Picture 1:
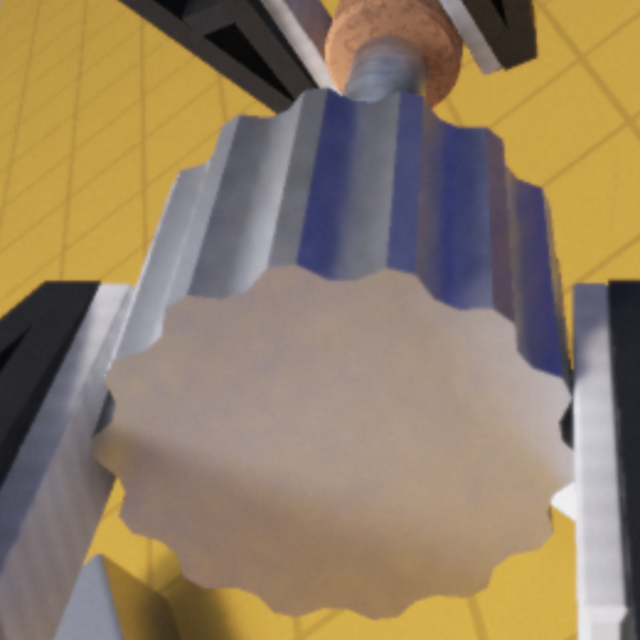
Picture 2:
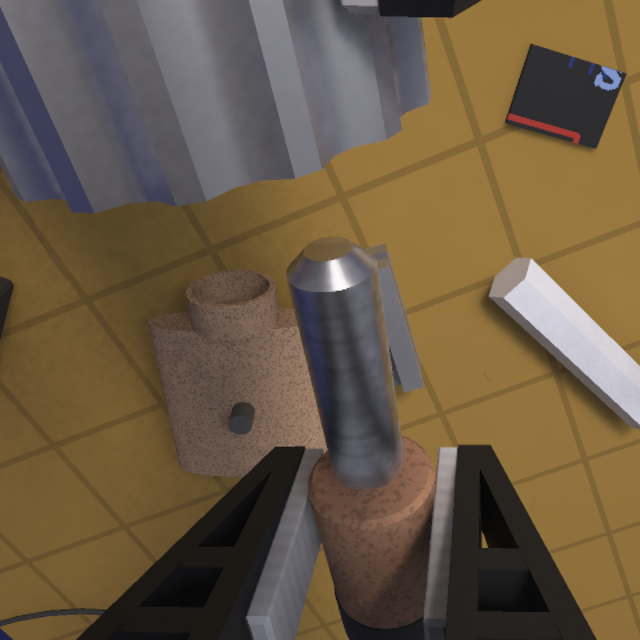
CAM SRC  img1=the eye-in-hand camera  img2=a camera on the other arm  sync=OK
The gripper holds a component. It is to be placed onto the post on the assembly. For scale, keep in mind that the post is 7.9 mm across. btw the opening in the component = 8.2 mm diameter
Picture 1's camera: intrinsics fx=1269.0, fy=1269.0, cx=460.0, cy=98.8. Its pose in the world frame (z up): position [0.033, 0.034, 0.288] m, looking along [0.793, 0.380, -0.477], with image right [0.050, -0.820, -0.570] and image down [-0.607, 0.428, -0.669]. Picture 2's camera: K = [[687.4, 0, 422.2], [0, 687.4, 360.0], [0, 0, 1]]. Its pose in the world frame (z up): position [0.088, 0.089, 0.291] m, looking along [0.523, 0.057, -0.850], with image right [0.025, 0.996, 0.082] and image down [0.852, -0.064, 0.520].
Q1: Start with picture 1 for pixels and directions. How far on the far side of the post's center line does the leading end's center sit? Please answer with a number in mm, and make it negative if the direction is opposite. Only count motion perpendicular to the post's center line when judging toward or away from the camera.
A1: -6
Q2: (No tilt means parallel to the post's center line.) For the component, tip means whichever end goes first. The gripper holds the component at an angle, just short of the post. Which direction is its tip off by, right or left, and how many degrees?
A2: Left, 3 degrees
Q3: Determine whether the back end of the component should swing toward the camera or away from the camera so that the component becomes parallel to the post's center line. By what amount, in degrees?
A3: Away, 1 deg
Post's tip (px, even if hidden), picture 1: (355, 220)
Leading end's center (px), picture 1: (360, 259)
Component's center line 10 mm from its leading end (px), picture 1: (349, 352)
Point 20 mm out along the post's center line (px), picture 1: (317, 388)
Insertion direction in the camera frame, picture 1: [0.06, -0.50, 0.87]
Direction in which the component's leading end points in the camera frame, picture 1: [0.00, -0.50, 0.87]
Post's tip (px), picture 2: (327, 248)
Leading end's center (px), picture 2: (227, 120)
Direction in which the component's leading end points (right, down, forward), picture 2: [0.14, 0.79, 0.59]
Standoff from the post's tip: 12 mm
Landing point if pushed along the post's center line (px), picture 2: (266, 275)
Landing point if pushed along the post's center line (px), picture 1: (380, 165)
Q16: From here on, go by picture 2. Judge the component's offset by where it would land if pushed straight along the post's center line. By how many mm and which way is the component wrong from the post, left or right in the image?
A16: 5 mm left
